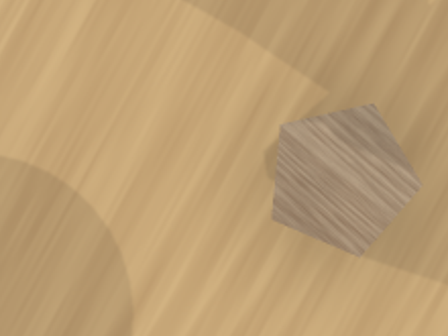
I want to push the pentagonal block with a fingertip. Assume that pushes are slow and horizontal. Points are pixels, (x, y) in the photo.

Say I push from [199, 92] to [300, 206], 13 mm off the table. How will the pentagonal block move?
It slides, and turns counterclockwise by about 30° (seen from above).
